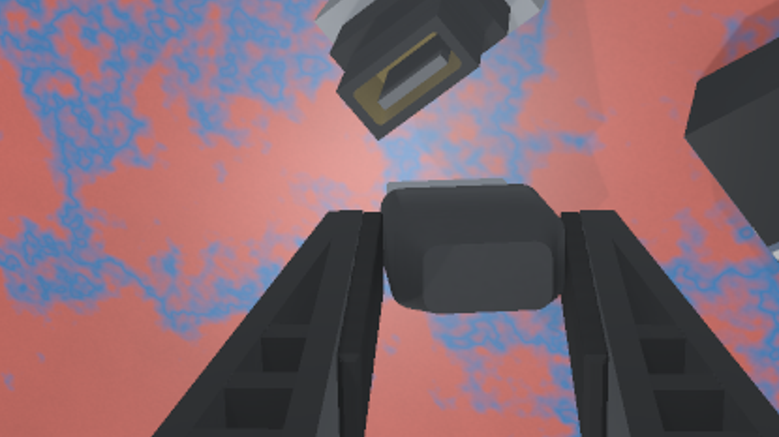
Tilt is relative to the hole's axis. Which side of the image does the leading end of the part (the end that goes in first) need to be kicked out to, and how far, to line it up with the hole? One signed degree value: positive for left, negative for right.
-8°
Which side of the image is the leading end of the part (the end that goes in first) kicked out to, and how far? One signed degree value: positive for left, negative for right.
8°
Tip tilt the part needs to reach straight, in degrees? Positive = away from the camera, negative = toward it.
-15°
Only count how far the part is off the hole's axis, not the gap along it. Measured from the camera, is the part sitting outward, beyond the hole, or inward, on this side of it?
Outward
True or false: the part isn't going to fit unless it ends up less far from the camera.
True
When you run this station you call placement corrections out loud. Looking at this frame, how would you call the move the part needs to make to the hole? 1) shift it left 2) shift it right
1
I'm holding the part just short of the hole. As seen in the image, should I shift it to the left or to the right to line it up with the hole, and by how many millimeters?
To the left, 7.2 mm
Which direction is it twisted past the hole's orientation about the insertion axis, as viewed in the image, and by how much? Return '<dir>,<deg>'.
clockwise,38
